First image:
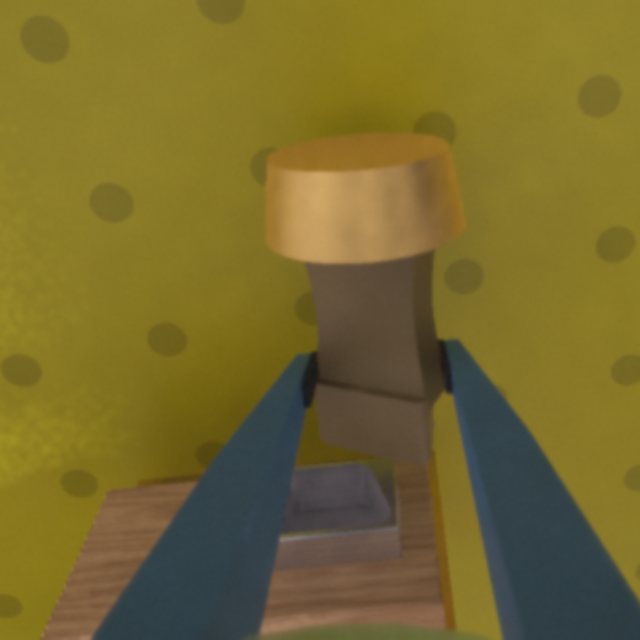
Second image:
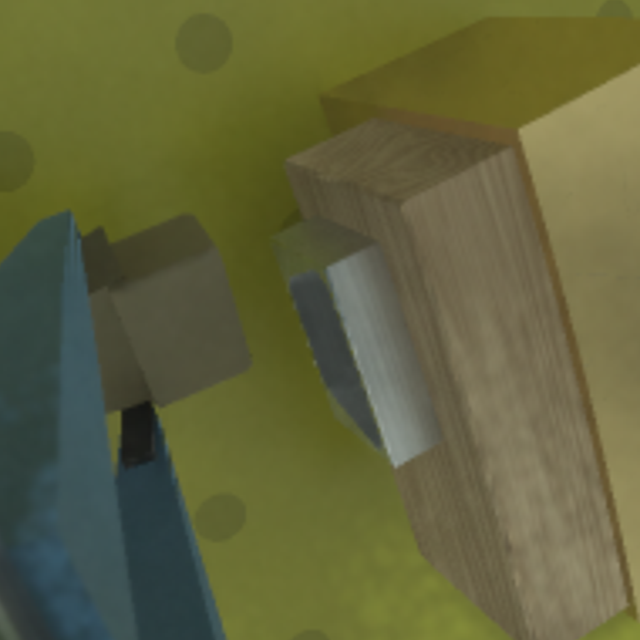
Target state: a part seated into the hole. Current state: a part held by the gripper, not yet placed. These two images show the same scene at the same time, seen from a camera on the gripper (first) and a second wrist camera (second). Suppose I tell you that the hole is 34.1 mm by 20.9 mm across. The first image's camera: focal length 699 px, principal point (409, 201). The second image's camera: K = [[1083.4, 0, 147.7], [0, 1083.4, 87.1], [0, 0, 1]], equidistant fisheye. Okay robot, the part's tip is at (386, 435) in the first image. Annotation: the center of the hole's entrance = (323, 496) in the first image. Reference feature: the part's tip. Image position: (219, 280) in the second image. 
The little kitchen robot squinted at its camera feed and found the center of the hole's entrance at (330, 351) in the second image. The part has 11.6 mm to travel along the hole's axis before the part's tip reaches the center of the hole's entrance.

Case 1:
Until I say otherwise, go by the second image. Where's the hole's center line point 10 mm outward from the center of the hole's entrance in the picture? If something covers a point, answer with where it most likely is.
(277, 378)
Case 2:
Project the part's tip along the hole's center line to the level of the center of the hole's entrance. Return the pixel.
(282, 251)
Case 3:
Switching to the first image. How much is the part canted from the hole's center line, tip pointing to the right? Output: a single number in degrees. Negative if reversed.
-1
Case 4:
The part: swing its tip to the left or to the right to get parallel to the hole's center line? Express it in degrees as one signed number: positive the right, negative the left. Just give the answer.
1
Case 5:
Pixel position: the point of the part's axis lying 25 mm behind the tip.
(377, 347)
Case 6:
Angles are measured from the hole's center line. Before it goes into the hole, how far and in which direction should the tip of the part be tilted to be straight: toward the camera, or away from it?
6° away from the camera
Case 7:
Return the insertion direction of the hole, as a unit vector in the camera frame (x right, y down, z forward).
[0.08, 0.92, 0.38]
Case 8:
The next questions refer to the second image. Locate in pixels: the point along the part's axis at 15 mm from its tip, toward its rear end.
(135, 316)
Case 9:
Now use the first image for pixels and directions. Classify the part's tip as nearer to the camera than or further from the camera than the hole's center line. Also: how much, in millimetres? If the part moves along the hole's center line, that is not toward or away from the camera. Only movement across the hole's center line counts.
4.6 mm further
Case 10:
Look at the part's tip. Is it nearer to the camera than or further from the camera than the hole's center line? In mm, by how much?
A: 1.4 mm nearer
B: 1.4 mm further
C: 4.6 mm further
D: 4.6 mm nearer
C
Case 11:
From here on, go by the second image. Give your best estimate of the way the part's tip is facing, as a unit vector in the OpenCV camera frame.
[0.92, -0.37, 0.11]
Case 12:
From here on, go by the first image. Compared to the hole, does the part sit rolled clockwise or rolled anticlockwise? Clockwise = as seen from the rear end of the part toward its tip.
Clockwise
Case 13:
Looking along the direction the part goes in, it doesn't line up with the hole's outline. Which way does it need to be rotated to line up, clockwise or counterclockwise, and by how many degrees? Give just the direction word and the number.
counterclockwise 28
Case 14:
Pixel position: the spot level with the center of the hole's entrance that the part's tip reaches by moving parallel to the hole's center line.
(390, 470)
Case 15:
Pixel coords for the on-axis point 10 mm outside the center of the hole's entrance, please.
(318, 465)
